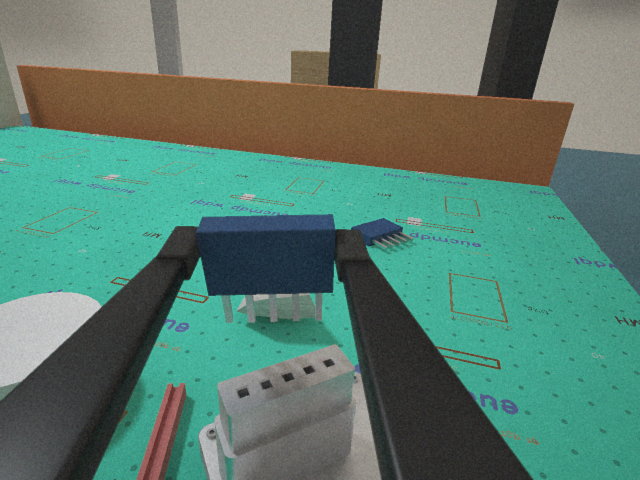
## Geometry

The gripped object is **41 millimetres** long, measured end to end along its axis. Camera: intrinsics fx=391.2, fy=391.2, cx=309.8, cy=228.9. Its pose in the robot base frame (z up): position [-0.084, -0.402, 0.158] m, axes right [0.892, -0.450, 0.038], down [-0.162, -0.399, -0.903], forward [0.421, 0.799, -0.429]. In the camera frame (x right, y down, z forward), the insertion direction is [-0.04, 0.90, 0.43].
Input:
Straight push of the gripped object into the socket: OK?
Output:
No. Tilt the gripped object's back end 3° right and 8° farther from the camera, pivoting on its leading end. Roll it 25° counterclockwise, as seen from its back end. Move the gripped object 5.1 mm right and 14.5 mm closer to the camera. Then push it straight in.

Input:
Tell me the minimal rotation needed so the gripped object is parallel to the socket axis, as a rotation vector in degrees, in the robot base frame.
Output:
[-6, 6, 0]

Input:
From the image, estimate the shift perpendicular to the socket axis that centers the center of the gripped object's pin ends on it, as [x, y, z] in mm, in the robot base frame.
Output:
[-1.0, -15.3, 0.0]

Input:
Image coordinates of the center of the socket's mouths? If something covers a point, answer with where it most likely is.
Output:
(288, 376)

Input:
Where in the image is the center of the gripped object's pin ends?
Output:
(274, 319)

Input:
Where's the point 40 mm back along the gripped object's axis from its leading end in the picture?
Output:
(267, 226)

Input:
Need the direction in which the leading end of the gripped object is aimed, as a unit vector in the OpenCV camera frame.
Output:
[0.00, 0.84, 0.55]

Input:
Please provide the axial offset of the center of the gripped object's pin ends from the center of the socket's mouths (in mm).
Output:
12.8 mm

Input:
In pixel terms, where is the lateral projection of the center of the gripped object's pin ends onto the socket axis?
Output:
(288, 347)

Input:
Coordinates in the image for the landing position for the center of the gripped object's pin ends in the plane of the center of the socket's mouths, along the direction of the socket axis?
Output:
(274, 346)

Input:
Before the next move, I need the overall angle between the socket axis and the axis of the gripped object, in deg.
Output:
8°
